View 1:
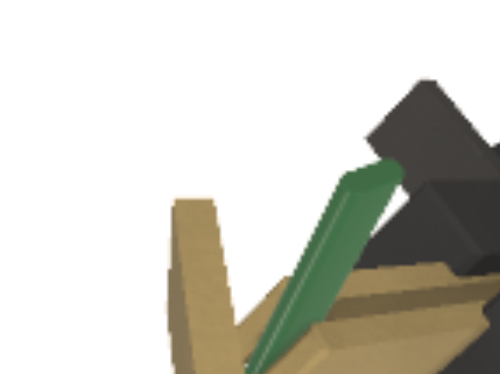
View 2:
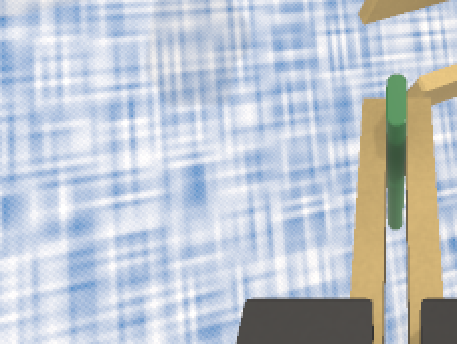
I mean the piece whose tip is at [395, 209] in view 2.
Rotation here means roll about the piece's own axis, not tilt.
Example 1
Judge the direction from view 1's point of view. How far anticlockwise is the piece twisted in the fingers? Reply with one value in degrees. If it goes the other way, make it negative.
0

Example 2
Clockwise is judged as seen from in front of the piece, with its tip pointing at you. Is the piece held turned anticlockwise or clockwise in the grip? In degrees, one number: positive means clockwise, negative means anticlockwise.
0
